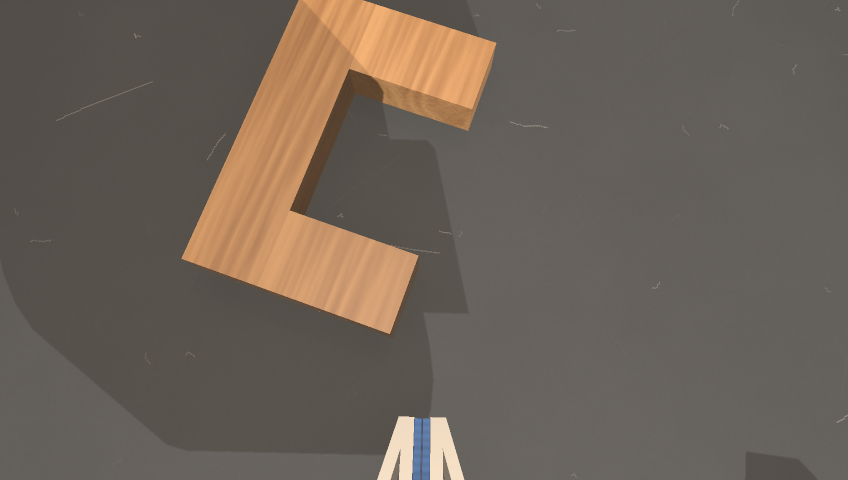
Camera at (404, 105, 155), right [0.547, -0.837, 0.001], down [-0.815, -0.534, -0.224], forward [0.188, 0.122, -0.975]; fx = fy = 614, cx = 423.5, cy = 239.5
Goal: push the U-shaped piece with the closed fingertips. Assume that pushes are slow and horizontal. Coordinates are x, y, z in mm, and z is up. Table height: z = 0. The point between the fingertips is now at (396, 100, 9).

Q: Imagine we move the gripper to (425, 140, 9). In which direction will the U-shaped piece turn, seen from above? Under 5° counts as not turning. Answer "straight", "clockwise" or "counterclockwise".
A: straight
